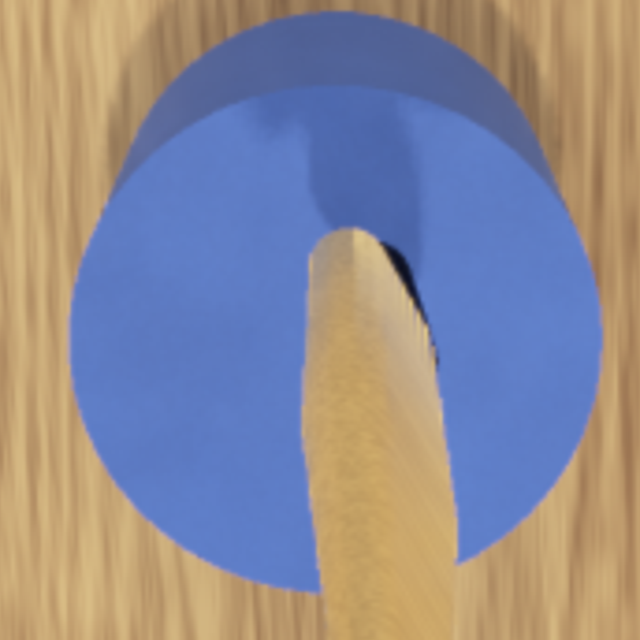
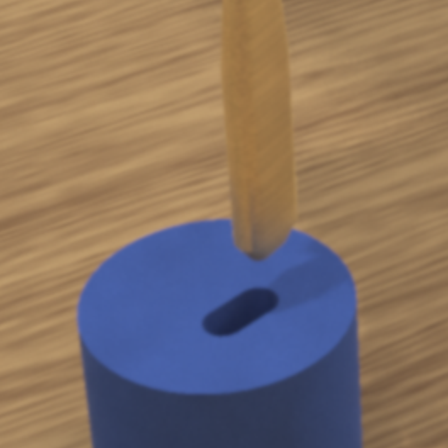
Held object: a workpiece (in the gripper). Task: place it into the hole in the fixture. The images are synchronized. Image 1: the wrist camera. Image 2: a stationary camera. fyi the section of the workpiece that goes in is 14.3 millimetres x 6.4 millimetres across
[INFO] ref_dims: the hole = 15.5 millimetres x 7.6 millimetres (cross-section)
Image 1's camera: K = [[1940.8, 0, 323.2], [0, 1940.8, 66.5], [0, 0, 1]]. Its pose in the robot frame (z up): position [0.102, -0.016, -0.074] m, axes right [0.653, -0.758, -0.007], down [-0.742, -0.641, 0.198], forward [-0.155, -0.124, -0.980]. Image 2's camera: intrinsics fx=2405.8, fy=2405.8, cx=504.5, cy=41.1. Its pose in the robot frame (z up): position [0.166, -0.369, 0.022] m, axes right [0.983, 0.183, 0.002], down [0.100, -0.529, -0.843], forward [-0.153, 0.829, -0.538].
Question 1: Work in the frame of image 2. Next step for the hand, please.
Twist the workpiece 10.9 deg clockwise, as seen from its tail end. Move the workpiece 5.3 mm to the left and 3.8 mm nearer to the camera. Then guide it straight in.

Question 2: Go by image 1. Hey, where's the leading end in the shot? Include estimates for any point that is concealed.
(370, 291)

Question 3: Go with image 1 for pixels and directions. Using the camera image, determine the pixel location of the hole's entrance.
(383, 321)

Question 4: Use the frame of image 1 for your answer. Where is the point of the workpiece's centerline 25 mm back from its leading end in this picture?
(375, 399)

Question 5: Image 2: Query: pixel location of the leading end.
(267, 247)

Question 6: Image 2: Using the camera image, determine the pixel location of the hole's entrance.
(240, 311)

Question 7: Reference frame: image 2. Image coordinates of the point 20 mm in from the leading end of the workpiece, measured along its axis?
(260, 152)

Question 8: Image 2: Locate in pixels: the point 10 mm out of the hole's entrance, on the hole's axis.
(237, 265)

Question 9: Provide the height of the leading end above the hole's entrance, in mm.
10.7 mm

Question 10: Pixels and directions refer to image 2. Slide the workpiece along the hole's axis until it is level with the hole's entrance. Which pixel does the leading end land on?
(270, 295)

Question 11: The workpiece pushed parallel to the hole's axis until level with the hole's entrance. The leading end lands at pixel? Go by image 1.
(368, 254)

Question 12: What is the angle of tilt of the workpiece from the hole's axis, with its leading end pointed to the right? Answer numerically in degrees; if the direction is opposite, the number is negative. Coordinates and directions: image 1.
0.0
